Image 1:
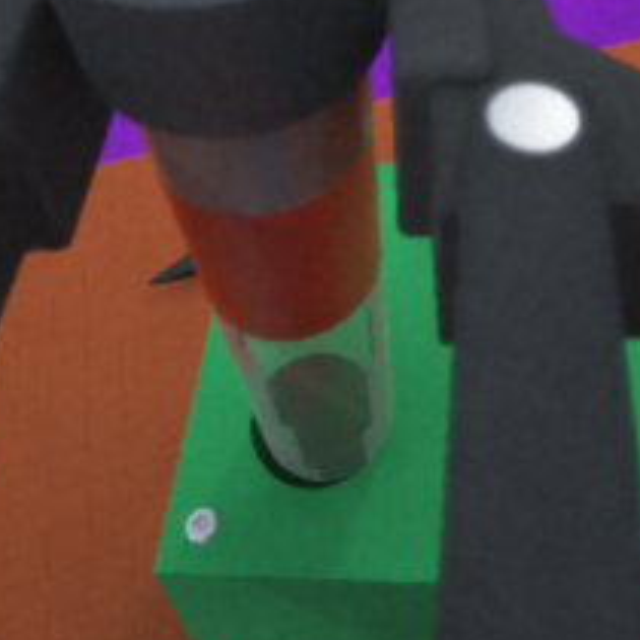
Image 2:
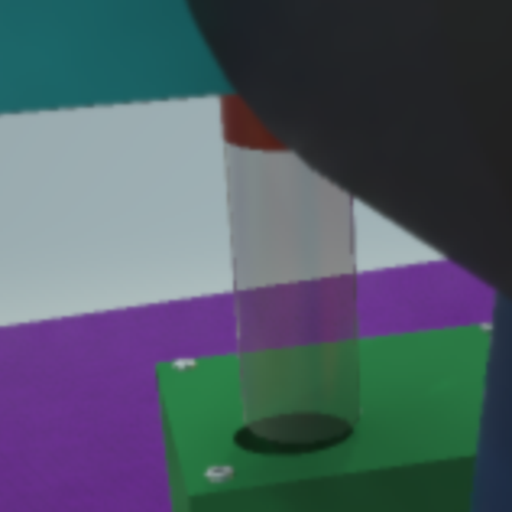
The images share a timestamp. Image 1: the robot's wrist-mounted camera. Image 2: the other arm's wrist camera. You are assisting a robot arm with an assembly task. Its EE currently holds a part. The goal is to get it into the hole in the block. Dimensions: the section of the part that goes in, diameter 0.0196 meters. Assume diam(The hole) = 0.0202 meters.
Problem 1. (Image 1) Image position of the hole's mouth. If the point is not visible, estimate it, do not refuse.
[317, 416]
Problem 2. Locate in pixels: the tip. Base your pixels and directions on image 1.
[327, 410]
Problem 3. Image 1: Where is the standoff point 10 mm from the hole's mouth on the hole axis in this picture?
[311, 384]
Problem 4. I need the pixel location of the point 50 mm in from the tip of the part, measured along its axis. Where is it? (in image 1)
[290, 245]
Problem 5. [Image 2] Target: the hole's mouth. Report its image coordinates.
[293, 433]
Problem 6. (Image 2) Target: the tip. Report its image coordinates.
[302, 420]
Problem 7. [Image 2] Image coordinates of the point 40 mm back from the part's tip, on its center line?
[290, 189]
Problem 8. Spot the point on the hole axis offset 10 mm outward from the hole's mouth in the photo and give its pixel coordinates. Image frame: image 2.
[288, 376]
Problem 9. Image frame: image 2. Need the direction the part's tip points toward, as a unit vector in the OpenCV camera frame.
[0.01, 0.90, 0.44]
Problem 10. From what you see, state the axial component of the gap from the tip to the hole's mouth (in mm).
2.0 mm
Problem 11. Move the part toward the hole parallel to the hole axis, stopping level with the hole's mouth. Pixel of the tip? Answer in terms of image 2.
[303, 431]
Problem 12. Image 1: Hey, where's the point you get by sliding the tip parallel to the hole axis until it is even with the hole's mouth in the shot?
[328, 416]
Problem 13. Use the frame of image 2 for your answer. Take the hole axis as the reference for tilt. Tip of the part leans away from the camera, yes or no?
Yes
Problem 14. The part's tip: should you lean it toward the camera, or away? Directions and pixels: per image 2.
toward
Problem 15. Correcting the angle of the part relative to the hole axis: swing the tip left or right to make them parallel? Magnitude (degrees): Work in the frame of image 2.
right, 1°
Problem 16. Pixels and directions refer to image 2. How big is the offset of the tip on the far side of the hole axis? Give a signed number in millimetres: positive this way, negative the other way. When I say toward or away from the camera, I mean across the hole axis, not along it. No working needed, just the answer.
0.4
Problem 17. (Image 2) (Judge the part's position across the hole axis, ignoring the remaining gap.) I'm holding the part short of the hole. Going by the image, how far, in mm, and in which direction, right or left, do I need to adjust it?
1.7 mm, left
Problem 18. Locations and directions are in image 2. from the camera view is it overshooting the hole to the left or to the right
to the right
